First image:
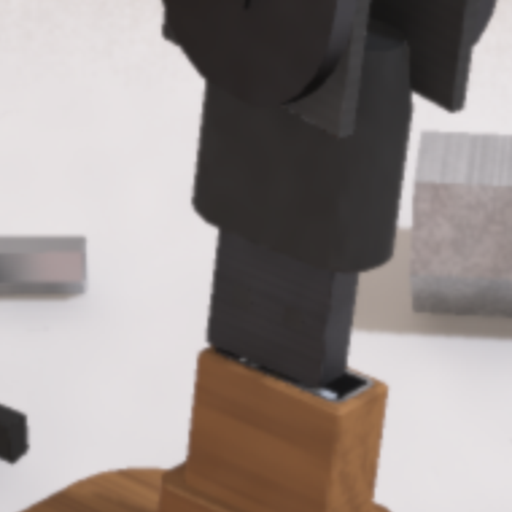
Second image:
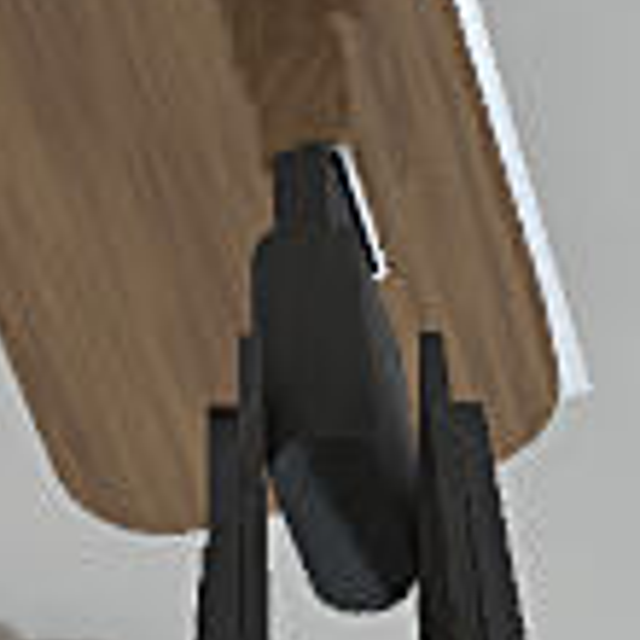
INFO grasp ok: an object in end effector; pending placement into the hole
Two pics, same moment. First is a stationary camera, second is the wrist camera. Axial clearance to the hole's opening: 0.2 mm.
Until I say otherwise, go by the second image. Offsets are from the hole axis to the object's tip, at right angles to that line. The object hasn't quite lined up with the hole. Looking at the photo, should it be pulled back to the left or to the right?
It should be pulled back to the right.

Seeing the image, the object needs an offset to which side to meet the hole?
The right

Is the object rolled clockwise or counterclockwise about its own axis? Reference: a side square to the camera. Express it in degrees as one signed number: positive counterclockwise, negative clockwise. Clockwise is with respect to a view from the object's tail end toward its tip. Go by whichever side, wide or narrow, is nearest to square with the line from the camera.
13

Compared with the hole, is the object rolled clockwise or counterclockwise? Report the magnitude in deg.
1 deg counterclockwise

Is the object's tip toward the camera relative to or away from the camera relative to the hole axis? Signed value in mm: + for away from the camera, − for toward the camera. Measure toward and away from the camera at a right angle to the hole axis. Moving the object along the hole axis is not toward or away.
-1.6

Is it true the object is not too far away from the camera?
Yes

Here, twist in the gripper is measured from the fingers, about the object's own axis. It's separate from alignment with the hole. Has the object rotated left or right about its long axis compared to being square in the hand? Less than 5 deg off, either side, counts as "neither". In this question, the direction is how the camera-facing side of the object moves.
Left
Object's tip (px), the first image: (275, 358)
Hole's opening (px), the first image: (293, 366)
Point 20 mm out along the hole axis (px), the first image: (319, 154)
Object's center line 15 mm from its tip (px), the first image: (294, 201)
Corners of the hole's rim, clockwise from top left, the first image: (216, 350), (251, 332), (371, 382), (336, 401)
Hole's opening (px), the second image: (329, 219)
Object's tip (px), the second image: (319, 204)
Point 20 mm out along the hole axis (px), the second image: (344, 408)
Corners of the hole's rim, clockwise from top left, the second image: (276, 164), (340, 149), (381, 273), (319, 287)
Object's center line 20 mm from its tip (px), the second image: (333, 393)
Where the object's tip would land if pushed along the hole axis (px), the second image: (319, 203)
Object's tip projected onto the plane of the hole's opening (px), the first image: (274, 360)
